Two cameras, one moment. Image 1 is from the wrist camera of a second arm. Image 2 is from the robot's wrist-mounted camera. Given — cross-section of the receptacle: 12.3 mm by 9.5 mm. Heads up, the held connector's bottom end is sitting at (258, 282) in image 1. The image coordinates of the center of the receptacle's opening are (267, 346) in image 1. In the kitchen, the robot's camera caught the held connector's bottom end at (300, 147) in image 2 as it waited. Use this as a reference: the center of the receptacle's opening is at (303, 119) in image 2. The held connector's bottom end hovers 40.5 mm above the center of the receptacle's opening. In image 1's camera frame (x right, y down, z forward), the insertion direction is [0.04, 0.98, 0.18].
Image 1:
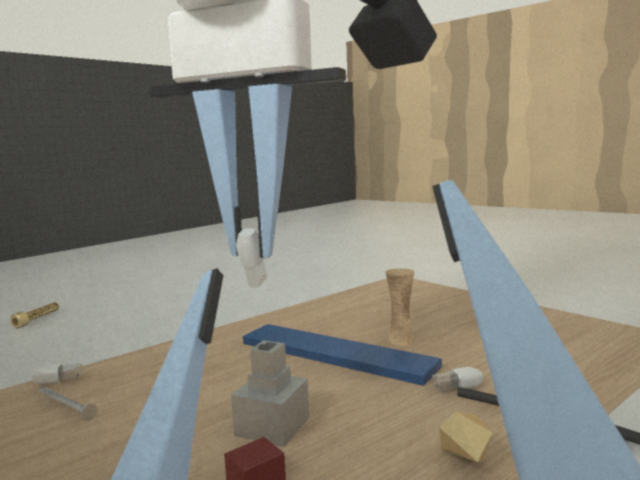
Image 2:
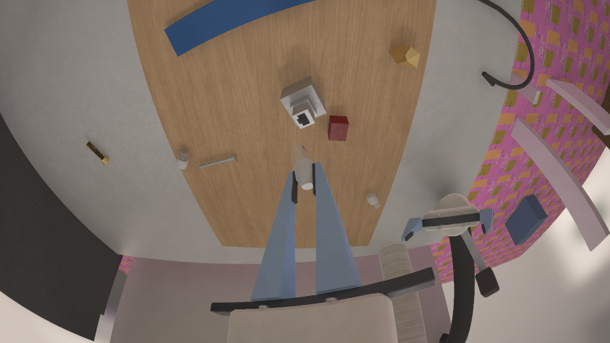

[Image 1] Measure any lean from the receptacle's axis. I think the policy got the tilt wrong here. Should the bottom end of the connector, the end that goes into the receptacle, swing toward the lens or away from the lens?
toward
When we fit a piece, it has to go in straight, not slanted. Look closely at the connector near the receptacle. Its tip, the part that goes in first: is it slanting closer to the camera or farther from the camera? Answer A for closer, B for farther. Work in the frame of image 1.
B
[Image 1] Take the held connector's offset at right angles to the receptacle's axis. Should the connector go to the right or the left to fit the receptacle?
It should go to the right.
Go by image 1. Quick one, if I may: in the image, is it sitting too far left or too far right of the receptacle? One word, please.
left
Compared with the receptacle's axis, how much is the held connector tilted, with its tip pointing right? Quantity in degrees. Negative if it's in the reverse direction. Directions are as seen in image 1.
+8
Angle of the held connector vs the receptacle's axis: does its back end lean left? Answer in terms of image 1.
Yes
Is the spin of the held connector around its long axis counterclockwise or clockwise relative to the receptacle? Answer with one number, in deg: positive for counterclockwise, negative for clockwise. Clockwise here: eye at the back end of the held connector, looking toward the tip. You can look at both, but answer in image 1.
0
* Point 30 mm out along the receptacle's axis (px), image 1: (264, 299)
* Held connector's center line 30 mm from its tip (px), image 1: (248, 238)
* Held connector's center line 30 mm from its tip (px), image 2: (307, 181)
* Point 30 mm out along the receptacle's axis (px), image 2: (303, 138)
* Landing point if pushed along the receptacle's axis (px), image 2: (300, 121)
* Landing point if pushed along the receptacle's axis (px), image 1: (262, 346)
